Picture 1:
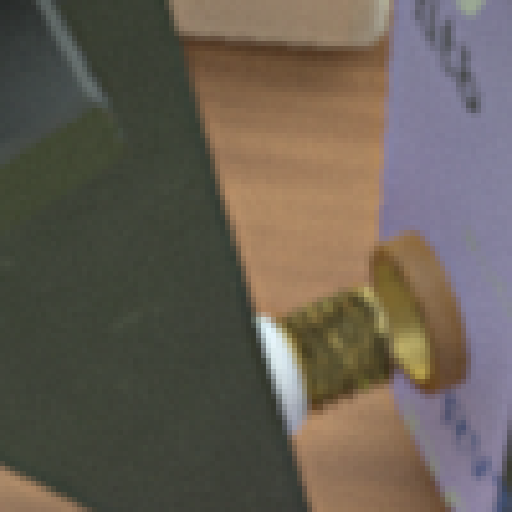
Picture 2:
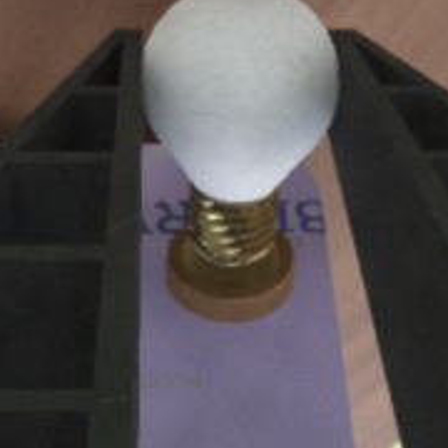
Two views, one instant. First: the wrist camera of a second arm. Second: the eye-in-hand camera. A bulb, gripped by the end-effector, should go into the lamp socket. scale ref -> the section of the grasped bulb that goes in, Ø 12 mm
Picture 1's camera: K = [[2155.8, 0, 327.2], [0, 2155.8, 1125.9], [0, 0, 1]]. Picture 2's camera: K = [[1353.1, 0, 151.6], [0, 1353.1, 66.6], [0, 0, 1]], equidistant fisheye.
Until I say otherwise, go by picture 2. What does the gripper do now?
It's lined up and straight, so guide it straight in.

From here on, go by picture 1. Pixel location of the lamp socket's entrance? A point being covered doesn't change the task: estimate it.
(401, 322)

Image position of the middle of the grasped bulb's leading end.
(377, 332)

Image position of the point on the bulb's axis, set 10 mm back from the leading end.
(298, 364)

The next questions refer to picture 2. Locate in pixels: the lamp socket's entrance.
(230, 254)

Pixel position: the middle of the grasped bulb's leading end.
(231, 238)

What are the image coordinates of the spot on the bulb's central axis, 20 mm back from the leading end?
(237, 123)

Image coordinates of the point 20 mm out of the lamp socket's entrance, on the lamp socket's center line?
(236, 142)

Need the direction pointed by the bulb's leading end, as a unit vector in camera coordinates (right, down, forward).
[0.00, 0.81, 0.59]

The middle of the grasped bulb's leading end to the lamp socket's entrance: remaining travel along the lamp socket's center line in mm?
3.1 mm

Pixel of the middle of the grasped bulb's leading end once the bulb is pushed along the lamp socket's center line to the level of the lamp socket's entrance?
(230, 254)

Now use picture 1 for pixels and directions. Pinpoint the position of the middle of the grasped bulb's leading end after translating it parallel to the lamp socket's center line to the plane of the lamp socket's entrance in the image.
(401, 322)
